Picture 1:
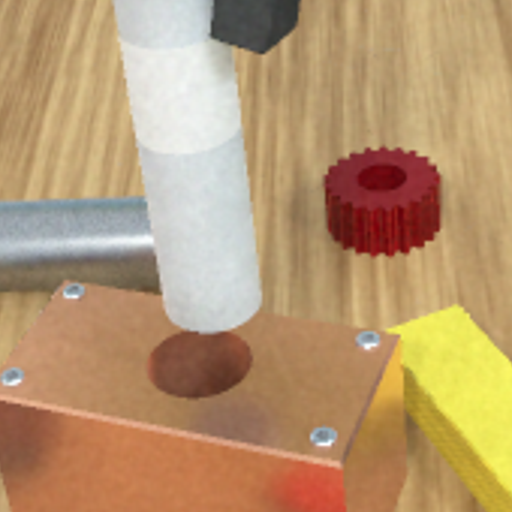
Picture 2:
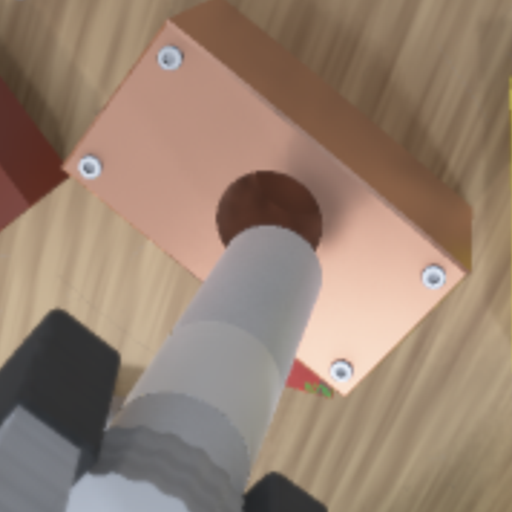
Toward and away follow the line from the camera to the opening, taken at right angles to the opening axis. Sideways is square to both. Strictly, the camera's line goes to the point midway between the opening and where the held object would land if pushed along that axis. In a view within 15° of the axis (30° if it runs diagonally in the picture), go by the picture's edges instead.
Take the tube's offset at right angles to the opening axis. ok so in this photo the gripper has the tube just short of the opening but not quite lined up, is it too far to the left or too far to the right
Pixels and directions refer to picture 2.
too far to the right
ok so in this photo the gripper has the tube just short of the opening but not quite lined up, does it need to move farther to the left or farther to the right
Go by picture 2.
farther to the left
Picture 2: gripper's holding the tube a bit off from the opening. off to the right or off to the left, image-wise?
to the right
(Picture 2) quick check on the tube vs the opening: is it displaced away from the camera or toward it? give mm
away from the camera, 1.5 mm
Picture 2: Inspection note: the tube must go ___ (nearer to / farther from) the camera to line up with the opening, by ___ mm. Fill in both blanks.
Nearer to, 1.5 mm
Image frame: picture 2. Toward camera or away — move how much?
1.5 mm toward the camera.
